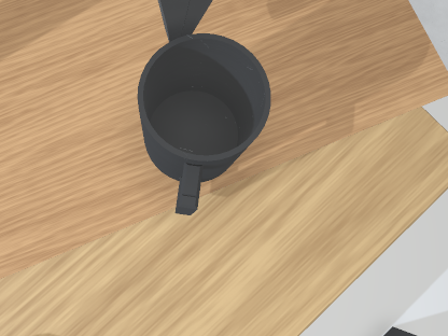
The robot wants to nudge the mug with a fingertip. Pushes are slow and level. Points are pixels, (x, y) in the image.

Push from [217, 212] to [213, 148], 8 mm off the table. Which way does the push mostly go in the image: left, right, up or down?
up

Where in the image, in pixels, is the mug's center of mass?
[195, 128]

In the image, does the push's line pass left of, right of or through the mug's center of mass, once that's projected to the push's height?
Right of it

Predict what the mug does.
It slides, and turns counterclockwise by about 15° (seen from above).
